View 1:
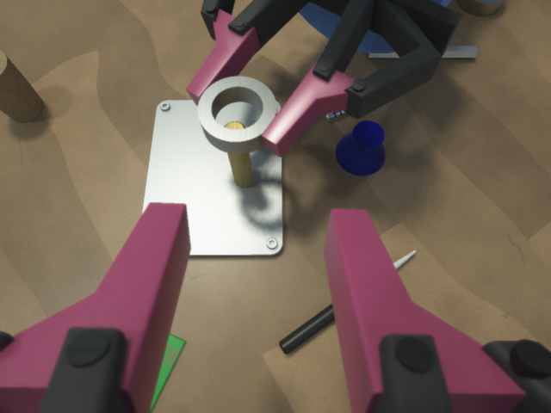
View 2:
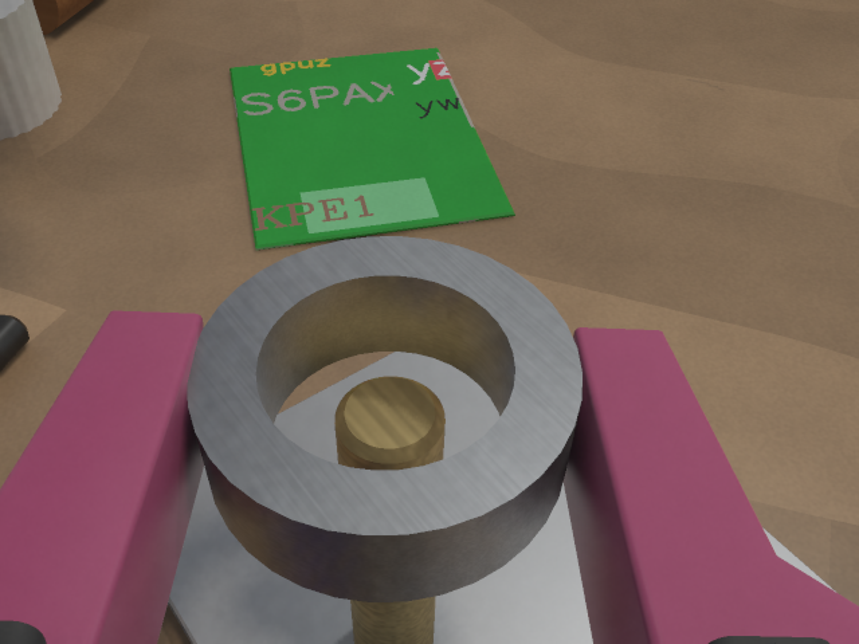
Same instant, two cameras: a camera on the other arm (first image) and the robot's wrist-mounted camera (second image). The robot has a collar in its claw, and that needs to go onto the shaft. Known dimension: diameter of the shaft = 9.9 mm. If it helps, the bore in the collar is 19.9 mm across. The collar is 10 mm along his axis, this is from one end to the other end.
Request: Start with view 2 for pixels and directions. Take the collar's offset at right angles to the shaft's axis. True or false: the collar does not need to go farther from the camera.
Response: False
